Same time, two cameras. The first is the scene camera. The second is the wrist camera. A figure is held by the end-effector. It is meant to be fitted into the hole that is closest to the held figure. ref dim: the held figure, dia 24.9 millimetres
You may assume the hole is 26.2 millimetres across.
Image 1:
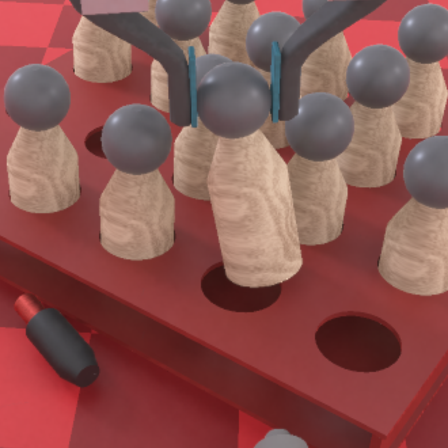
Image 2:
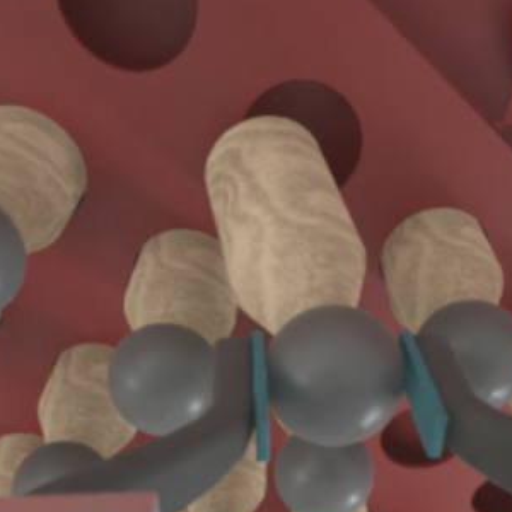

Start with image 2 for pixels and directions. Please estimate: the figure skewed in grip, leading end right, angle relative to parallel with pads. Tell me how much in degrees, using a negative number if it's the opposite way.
-9

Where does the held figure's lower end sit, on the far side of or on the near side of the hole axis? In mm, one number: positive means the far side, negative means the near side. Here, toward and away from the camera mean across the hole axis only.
4.4

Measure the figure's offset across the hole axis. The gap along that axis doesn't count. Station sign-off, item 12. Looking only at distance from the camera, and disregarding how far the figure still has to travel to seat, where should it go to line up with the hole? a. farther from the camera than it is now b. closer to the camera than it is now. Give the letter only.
b

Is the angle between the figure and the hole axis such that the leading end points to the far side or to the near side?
near side

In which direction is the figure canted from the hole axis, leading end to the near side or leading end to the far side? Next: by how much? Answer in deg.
11° to the near side

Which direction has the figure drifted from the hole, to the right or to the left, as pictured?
It has drifted to the left.

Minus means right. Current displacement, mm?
7.7 mm

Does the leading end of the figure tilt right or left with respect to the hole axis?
left

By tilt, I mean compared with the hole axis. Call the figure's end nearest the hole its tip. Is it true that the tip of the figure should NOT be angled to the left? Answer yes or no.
yes

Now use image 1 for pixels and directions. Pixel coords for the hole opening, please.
[241, 284]

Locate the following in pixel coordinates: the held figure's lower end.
[264, 267]

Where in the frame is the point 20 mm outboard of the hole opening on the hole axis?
[245, 236]

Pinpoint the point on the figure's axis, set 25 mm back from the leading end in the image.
[251, 199]

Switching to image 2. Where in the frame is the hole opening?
[300, 145]

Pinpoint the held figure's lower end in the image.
[264, 171]

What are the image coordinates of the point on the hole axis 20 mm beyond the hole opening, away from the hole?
[302, 183]

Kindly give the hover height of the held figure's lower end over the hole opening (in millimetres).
3.5

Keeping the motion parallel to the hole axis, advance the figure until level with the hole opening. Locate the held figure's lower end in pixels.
[264, 165]

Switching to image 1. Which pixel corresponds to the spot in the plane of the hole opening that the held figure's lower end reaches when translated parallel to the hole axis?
[263, 275]
